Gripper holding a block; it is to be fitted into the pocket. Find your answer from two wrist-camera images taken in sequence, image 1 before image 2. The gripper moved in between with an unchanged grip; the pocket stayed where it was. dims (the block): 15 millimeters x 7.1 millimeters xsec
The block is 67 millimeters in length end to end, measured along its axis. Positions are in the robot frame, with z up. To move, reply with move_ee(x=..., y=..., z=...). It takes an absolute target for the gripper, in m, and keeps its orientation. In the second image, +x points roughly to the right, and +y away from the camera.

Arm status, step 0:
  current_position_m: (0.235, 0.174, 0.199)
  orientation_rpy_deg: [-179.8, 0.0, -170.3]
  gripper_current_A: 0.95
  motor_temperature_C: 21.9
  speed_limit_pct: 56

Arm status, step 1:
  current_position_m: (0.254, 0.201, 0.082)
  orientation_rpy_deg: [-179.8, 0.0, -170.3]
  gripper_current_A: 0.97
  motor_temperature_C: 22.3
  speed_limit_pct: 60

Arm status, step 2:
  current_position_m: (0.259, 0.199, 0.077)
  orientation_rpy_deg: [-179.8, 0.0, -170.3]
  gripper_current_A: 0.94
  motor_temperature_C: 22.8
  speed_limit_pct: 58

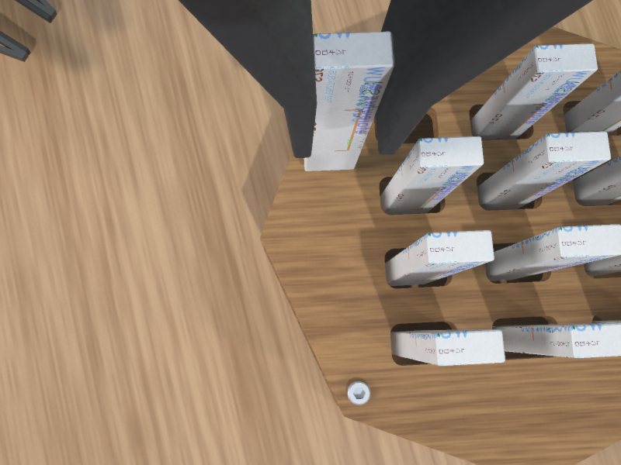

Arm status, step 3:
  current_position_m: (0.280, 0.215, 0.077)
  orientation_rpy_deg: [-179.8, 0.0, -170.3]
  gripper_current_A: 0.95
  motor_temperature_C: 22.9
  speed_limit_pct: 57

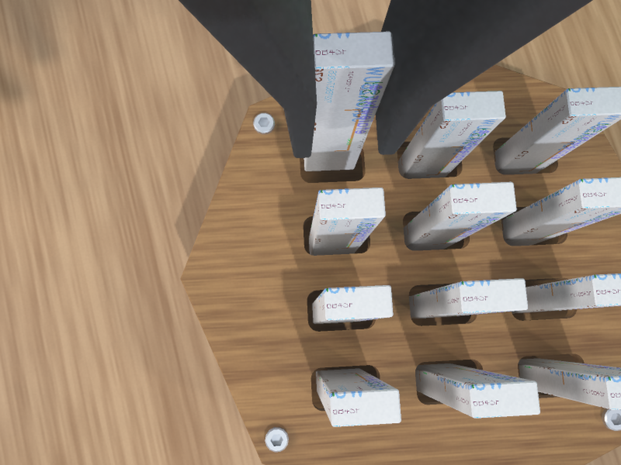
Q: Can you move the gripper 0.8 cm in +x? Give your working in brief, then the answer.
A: Now at (0.280, 0.215, 0.077)
Move by (0.008, 0.000, 0.000)
x: 0.280 + 0.008 = 0.288
y: 0.215 + 0.000 = 0.215
z: 0.077 + 0.000 = 0.077
=> move_ee(x=0.288, y=0.215, z=0.077)
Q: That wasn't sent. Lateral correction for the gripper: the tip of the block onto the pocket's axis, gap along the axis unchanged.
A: move_ee(x=0.281, y=0.215, z=0.077)
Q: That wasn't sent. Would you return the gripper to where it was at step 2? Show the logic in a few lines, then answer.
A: Now at (0.280, 0.215, 0.077)
Move by (-0.021, -0.016, 0.000)
x: 0.280 - 0.021 = 0.259
y: 0.215 - 0.016 = 0.199
z: 0.077 + 0.000 = 0.077
=> move_ee(x=0.259, y=0.199, z=0.077)
